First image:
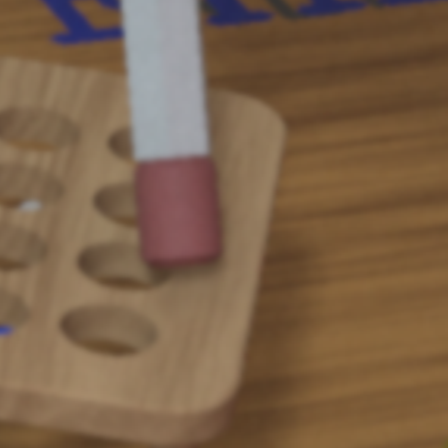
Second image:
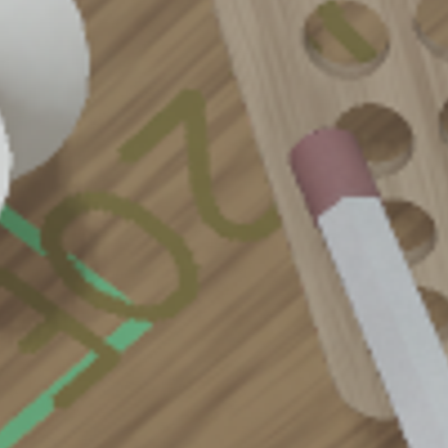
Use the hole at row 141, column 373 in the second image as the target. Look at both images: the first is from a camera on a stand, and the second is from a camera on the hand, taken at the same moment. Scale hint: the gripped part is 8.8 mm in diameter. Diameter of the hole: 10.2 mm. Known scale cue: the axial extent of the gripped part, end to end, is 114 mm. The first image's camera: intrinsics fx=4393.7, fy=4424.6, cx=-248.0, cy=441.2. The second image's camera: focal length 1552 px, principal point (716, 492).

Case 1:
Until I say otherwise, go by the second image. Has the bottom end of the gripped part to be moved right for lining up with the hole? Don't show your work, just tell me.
yes
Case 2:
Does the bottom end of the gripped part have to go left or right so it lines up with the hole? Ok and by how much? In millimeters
right, 6.2 mm
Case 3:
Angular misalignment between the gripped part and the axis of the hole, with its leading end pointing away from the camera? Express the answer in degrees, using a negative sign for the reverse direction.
-22
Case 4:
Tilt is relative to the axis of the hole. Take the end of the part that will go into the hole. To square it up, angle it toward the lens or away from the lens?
Away from the lens
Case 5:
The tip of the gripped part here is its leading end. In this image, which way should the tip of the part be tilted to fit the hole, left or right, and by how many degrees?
Right, 22 degrees
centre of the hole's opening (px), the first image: (124, 265)
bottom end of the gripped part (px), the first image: (182, 265)
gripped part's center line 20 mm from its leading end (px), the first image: (166, 73)
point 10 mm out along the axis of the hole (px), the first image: (135, 183)
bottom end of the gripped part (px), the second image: (321, 147)
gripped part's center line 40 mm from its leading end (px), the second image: (431, 413)
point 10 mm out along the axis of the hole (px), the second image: (371, 179)
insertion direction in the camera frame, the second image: [-0.15, -0.63, 0.76]
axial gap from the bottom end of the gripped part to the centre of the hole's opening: 1.9 mm
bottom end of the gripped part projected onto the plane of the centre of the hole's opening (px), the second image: (322, 140)
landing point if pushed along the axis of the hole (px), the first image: (180, 280)
